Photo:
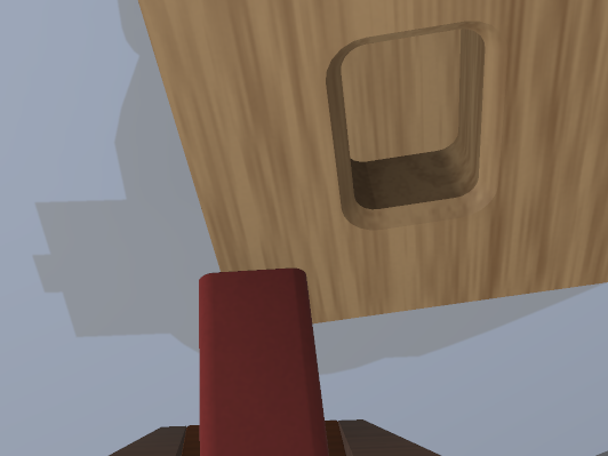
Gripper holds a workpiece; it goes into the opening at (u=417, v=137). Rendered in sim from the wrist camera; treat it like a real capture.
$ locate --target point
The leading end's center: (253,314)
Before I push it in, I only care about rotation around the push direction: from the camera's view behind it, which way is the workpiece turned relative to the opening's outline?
Clockwise

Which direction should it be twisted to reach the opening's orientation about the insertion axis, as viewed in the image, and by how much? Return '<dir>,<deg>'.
counterclockwise,9

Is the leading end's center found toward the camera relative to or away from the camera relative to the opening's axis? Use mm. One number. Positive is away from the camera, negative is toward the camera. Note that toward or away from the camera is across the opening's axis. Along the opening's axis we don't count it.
26.1

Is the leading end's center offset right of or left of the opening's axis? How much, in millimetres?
Left, 25.3 mm

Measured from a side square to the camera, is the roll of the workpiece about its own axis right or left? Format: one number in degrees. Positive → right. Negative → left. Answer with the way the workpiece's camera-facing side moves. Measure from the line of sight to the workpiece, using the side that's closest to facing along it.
1

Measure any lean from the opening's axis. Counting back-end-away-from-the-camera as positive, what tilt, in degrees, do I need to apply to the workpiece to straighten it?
-9 degrees

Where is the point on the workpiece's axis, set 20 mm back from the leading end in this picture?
(262,452)

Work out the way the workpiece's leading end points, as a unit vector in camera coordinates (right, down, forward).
[-0.08, -0.76, 0.65]

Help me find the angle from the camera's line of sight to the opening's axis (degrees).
39°

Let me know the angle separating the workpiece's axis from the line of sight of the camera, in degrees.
60°

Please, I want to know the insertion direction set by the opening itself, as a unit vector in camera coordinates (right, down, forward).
[-0.06, -0.64, 0.76]

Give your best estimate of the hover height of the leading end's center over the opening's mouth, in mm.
2.1 mm

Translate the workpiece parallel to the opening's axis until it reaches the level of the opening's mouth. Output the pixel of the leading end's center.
(253,303)
